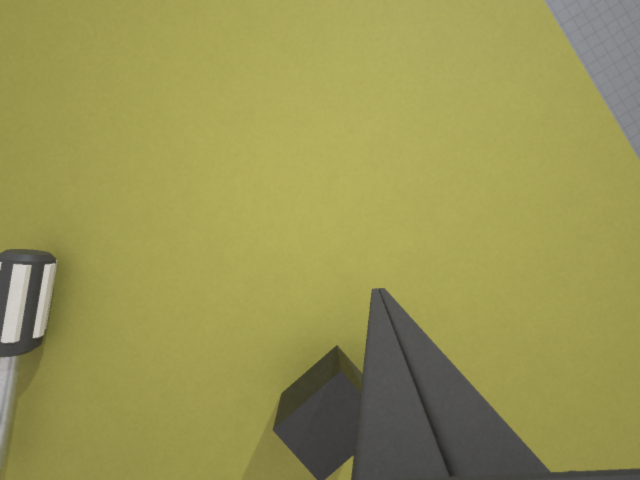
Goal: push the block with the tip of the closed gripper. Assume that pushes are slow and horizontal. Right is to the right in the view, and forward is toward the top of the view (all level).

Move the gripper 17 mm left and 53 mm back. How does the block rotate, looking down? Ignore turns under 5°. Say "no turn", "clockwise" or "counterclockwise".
no turn

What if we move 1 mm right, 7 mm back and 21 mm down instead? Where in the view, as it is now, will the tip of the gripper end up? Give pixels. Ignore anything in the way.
(372, 297)

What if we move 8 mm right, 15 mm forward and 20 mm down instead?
(385, 262)

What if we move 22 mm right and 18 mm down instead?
(408, 287)

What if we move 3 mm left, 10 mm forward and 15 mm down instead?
(368, 270)

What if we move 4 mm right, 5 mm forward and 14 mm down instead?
(380, 279)
